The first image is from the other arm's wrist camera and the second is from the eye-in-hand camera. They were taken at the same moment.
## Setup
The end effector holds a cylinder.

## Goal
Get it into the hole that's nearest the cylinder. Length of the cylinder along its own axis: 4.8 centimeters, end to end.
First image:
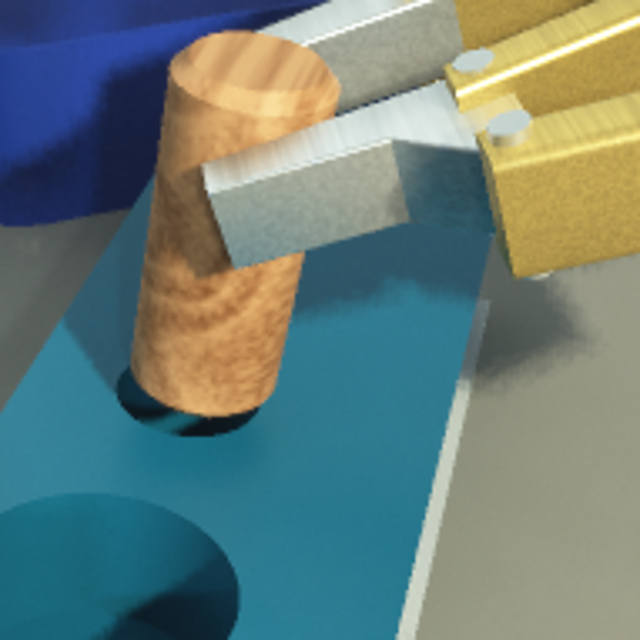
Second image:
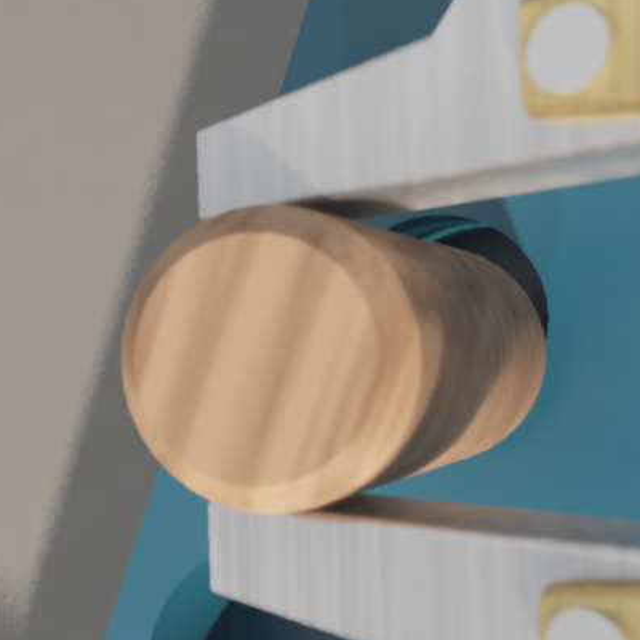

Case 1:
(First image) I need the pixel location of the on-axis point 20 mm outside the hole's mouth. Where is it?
(201, 275)
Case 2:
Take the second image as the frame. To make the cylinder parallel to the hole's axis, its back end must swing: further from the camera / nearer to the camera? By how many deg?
Further, 3 degrees
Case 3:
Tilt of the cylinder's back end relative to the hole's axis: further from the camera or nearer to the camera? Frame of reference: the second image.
Nearer
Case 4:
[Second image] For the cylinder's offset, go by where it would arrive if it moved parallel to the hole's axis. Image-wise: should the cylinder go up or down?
Up
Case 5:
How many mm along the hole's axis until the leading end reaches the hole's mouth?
5 mm
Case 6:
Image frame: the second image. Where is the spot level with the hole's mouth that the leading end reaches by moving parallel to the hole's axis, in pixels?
(445, 354)
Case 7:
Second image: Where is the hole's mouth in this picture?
(433, 320)
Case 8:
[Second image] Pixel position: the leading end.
(432, 354)
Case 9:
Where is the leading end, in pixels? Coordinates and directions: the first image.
(201, 381)
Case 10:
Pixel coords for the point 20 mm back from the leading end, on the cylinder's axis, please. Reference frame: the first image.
(222, 260)
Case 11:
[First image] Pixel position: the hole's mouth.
(188, 392)
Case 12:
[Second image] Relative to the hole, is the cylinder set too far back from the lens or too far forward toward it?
Too far forward toward the lens, 1 mm.
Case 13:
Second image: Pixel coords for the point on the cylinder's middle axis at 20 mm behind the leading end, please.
(372, 356)
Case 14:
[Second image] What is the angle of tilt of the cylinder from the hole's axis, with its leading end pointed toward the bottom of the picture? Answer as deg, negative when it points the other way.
0
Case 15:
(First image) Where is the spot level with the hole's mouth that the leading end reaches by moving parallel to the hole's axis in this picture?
(198, 406)
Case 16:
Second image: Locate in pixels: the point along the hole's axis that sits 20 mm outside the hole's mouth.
(366, 315)
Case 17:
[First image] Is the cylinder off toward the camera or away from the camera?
toward the camera
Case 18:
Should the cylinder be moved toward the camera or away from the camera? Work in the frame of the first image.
away from the camera
